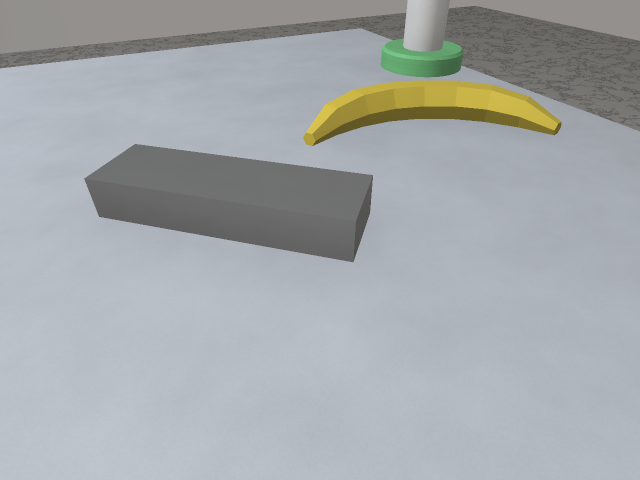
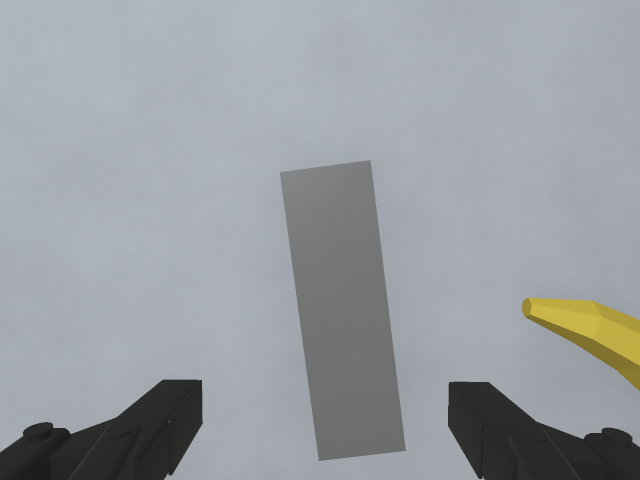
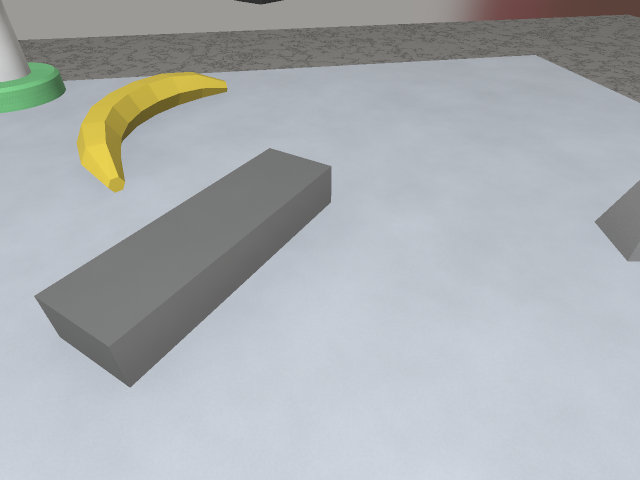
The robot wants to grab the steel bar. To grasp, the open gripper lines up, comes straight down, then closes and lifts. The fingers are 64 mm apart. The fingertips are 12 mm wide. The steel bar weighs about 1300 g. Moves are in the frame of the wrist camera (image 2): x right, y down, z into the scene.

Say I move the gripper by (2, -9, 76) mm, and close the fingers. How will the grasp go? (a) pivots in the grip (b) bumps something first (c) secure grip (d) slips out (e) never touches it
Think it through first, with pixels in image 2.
Open fingertips: (257, 313) and (399, 314)
Their height above the table: 44 mm
Way in: clear.
Between the pads: nothing. They close 19 mm short of it.
Answer: e

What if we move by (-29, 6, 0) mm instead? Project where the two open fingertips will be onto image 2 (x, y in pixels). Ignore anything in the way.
(91, 425) and (336, 428)

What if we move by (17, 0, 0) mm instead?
(267, 401) and (513, 403)

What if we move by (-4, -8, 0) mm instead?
(187, 372) and (433, 374)

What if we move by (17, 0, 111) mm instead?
(294, 317) and (413, 318)

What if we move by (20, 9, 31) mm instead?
(287, 389) and (475, 391)

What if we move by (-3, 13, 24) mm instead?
(215, 410) and (413, 411)

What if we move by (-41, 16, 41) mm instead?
(122, 399) and (298, 400)

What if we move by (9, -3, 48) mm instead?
(262, 342) and (431, 343)
